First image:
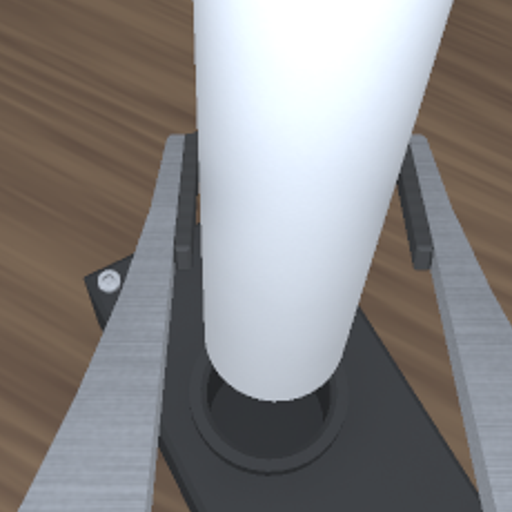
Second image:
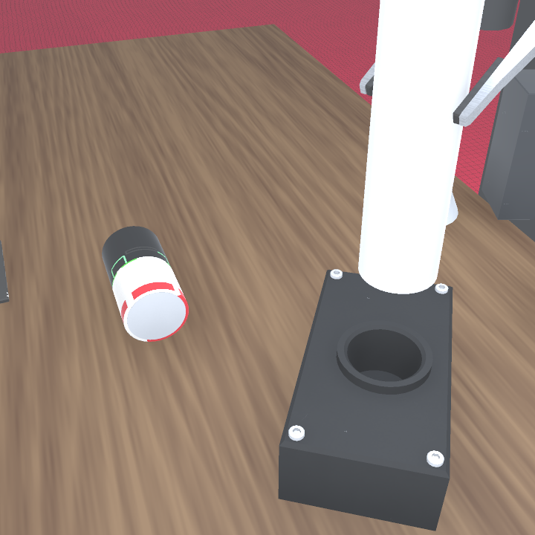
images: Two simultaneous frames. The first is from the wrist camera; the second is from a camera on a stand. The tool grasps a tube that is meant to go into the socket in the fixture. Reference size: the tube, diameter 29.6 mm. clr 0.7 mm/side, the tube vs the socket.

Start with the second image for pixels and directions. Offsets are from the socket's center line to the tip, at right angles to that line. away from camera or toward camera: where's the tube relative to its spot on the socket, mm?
away from camera, 1 mm
